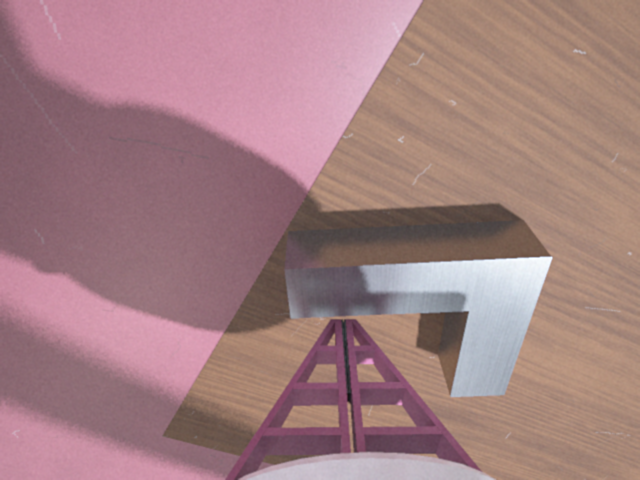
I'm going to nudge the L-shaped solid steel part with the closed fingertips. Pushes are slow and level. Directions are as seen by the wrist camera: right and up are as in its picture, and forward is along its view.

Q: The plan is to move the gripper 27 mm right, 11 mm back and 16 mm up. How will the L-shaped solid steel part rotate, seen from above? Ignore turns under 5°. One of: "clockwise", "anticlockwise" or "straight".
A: clockwise

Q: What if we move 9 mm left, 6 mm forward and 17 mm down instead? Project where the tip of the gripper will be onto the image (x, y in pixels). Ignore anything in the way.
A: [318, 364]
